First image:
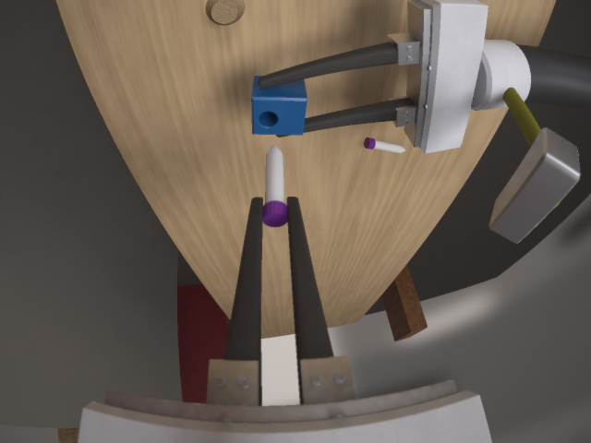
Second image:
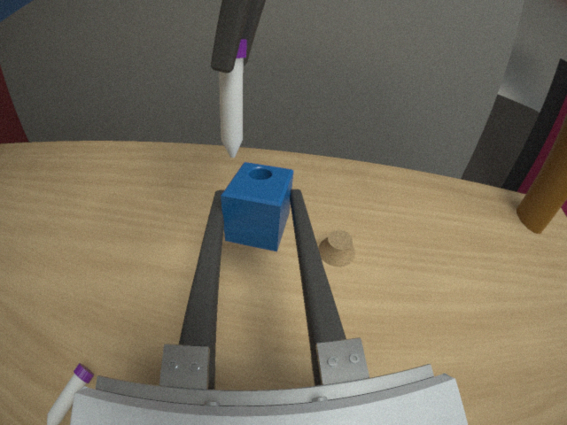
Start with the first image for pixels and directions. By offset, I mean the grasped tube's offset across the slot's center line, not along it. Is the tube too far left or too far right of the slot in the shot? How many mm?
Right, 4.5 mm

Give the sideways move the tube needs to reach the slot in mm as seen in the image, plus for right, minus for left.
-4.5 mm

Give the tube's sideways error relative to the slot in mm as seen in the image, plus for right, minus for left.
+4.5 mm

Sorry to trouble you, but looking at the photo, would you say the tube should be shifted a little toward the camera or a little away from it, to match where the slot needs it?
toward
